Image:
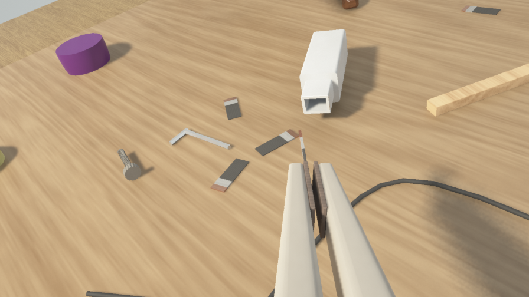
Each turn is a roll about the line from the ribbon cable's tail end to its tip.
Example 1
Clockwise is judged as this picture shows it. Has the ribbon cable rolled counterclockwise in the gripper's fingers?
yes
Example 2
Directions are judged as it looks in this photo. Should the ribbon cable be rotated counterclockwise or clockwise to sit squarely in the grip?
clockwise
